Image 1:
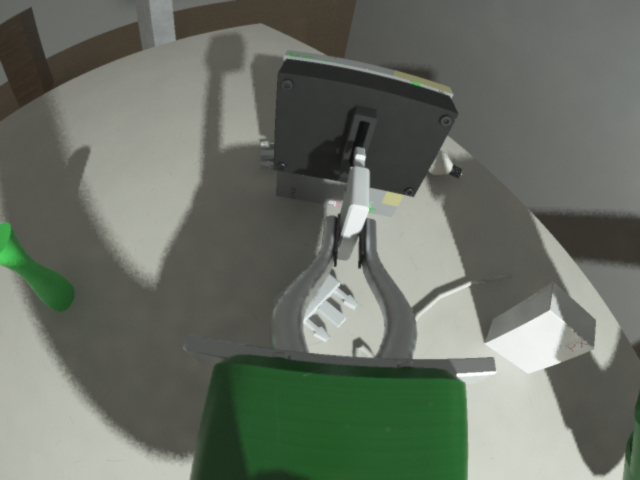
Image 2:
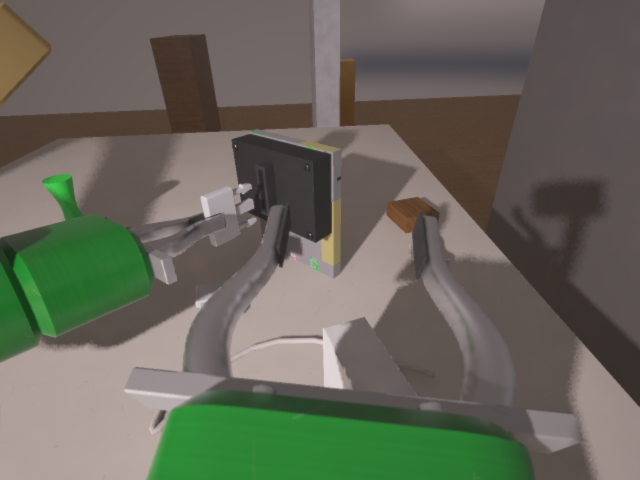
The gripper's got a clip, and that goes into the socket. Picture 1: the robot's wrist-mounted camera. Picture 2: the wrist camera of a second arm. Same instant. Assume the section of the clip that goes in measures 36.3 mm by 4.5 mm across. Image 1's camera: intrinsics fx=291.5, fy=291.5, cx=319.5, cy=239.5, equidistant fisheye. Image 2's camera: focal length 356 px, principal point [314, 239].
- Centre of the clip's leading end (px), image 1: [353, 172]
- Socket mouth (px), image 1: [356, 149]
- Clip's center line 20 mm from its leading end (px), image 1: [351, 200]
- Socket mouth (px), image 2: [262, 191]
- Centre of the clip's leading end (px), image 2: [252, 202]
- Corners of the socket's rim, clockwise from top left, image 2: [257, 169], [262, 170], [267, 212], [262, 211]
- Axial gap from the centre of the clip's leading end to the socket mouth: 12 mm
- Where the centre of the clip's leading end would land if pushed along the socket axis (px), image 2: [263, 197]
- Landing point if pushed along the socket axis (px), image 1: [354, 157]
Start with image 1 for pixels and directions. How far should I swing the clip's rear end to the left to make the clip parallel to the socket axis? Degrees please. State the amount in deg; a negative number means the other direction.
0
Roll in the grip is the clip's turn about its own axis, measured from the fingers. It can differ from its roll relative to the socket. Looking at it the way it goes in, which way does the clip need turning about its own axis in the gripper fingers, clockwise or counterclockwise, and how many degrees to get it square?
7° counterclockwise
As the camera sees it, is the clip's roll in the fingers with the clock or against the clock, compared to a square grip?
with the clock
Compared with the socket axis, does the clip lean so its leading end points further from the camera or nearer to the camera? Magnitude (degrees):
0 deg
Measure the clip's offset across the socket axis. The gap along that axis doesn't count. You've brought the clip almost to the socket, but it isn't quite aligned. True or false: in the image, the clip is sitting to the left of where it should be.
True
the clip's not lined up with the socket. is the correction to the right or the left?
to the right
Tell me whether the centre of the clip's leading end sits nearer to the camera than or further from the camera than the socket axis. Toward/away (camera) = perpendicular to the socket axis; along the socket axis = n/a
Further
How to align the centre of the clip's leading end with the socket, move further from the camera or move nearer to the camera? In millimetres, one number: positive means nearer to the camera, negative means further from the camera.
6
